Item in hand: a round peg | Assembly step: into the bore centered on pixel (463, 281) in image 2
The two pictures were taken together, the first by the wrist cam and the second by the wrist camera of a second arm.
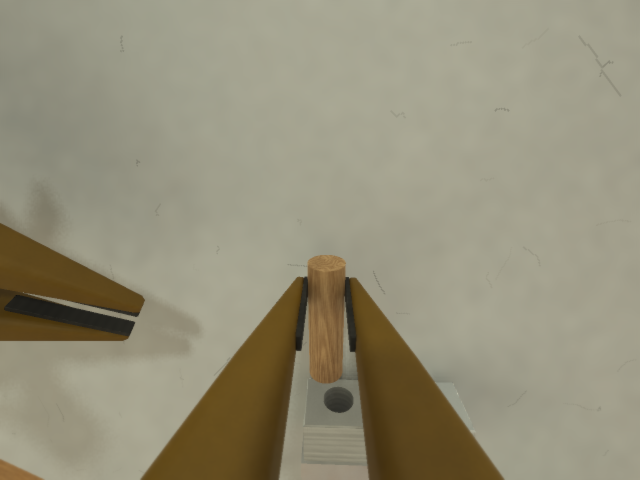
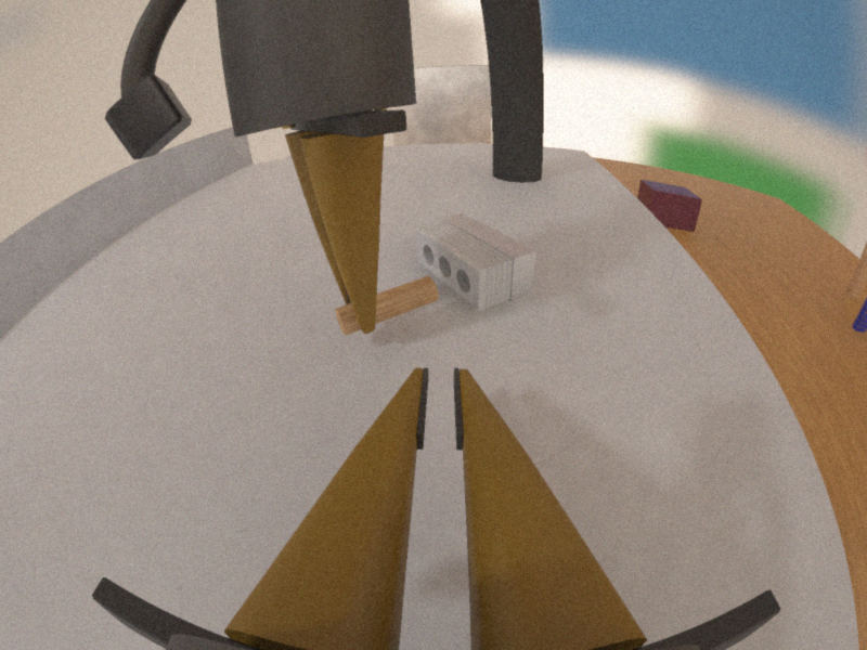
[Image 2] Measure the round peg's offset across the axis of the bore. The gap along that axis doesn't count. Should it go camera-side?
No.
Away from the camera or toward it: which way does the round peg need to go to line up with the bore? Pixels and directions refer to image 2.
away
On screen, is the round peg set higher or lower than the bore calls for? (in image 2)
higher
